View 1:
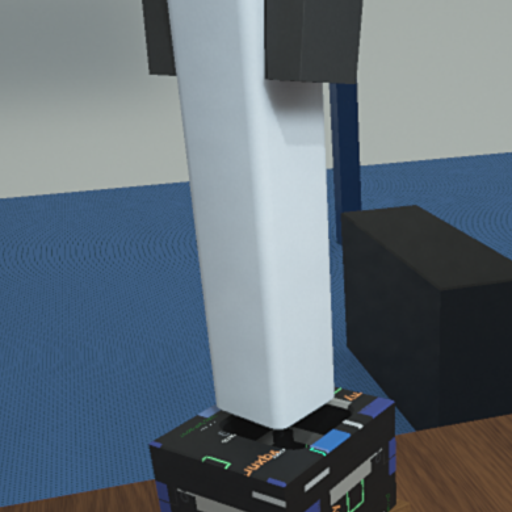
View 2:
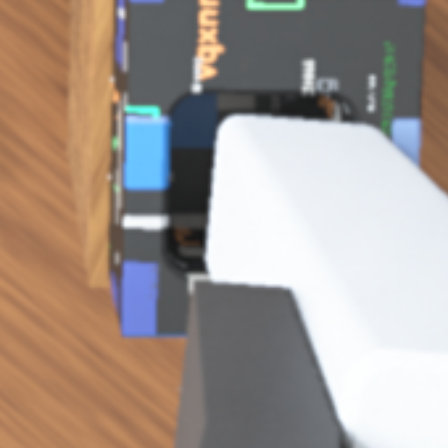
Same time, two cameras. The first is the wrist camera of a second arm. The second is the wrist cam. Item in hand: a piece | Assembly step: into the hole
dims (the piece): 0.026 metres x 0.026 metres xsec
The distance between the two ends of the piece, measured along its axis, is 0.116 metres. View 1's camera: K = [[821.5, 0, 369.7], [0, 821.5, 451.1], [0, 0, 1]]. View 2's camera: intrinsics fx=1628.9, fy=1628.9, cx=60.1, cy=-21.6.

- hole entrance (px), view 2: (261, 187)
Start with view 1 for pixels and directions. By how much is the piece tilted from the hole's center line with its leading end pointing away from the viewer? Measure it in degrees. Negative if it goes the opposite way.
+2
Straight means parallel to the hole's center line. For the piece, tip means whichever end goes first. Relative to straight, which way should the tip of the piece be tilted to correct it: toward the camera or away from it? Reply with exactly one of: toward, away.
toward
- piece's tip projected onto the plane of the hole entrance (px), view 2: (292, 197)
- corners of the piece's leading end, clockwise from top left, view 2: (226, 120), (378, 133), (363, 281), (212, 269)
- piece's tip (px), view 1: (276, 403)
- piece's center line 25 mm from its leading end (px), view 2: (320, 241)
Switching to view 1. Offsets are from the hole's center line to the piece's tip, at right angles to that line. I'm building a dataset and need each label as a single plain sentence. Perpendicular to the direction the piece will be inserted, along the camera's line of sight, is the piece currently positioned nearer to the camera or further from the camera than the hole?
It is positioned further from the camera.
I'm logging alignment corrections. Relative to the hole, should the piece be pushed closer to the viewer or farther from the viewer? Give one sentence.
It should be pushed closer to the viewer.
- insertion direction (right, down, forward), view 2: [-0.03, -0.11, 0.99]
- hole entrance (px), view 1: (287, 417)
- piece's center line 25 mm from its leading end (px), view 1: (269, 323)
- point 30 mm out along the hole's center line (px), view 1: (278, 318)
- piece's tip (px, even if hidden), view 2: (295, 201)
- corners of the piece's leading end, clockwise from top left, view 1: (218, 408), (272, 378), (333, 398), (280, 432)
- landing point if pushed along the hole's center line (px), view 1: (277, 411)
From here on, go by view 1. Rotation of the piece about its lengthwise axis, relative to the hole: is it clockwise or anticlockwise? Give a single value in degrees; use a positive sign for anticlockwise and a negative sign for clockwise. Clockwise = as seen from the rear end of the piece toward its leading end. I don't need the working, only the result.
-4
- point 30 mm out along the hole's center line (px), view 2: (294, 239)
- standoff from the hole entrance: 3 mm
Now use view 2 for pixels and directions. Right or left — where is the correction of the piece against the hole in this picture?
Left
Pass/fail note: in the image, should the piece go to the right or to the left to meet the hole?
To the left
